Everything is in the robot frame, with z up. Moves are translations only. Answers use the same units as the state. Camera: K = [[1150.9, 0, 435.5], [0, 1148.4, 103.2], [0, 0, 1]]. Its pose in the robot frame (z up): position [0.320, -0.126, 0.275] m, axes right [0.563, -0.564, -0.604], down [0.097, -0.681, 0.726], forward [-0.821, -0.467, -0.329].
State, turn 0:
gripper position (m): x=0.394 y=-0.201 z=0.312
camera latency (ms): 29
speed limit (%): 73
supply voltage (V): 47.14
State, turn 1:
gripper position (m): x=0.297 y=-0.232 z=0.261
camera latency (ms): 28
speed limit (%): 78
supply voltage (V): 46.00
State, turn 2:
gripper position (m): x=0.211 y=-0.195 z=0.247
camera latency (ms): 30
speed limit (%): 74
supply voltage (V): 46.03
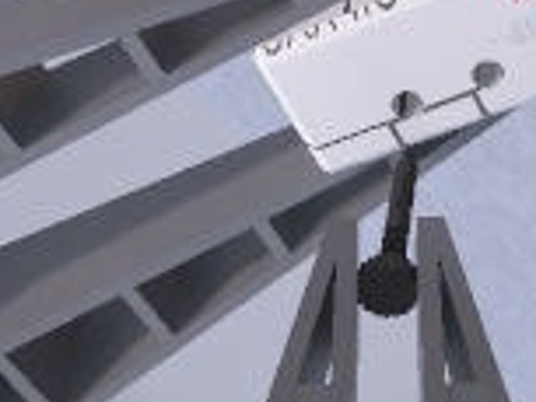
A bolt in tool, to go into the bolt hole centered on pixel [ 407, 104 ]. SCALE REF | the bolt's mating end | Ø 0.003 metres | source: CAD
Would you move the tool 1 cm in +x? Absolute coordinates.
x=0.221 y=-0.195 z=0.247
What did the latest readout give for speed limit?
74%
